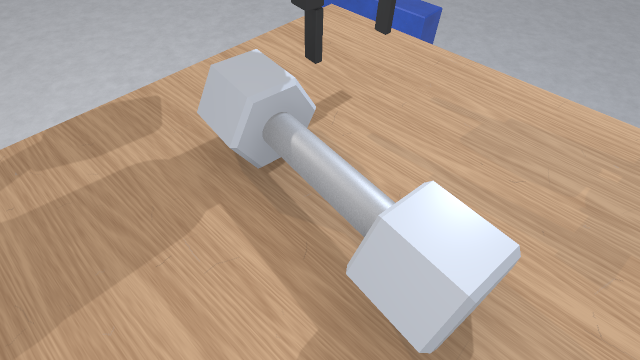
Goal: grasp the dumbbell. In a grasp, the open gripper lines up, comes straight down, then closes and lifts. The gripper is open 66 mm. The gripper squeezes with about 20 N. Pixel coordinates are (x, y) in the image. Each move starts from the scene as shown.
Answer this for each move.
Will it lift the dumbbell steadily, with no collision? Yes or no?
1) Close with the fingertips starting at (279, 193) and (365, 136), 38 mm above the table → No
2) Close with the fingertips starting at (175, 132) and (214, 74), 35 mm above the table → No
